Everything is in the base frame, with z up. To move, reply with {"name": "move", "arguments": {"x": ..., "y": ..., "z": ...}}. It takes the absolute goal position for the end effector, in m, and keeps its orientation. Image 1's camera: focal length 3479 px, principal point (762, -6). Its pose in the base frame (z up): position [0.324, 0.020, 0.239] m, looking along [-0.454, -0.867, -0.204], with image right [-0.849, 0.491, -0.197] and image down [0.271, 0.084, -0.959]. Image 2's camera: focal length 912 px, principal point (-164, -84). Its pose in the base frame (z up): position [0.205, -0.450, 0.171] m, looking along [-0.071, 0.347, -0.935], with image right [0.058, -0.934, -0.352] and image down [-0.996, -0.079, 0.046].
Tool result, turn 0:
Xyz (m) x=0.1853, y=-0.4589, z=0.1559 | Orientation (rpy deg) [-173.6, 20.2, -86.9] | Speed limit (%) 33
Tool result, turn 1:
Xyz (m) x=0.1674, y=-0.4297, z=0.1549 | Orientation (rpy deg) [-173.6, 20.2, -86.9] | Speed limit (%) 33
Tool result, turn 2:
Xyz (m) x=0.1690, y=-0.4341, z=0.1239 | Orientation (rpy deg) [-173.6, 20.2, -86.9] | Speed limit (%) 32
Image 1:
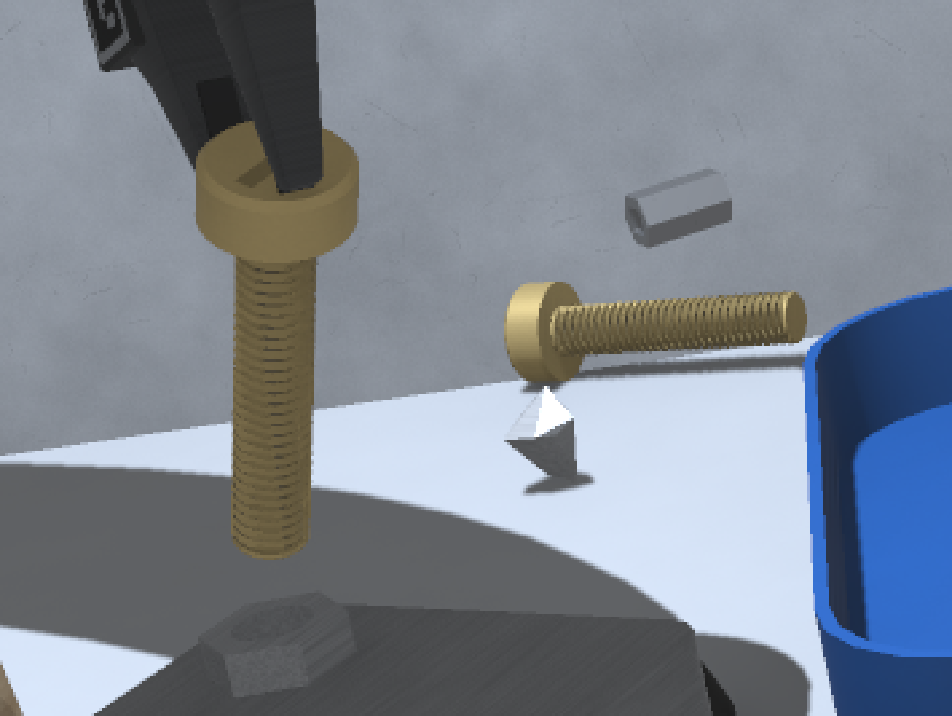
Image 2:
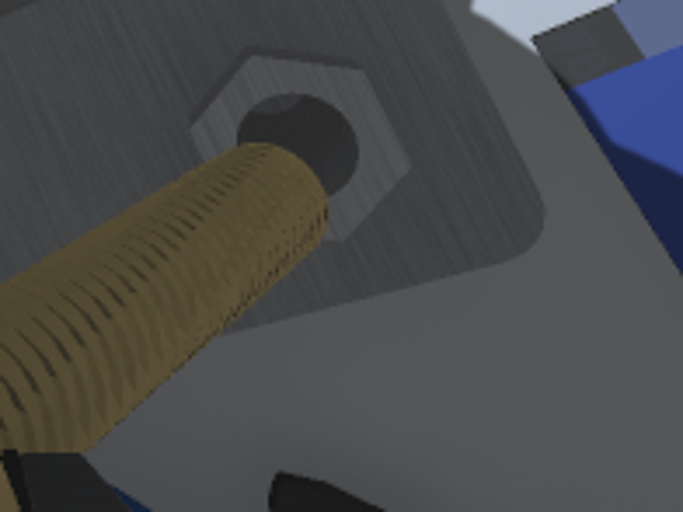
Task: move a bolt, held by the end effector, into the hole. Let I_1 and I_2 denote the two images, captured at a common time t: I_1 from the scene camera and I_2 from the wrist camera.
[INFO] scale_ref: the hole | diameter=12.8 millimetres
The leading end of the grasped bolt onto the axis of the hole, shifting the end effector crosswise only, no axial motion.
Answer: {"name": "move", "arguments": {"x": 0.1707, "y": -0.4380, "z": 0.1239}}
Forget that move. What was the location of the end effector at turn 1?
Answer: x=0.1674, y=-0.4297, z=0.1549
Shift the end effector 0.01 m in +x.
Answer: {"name": "move", "arguments": {"x": 0.1790, "y": -0.4341, "z": 0.1239}}
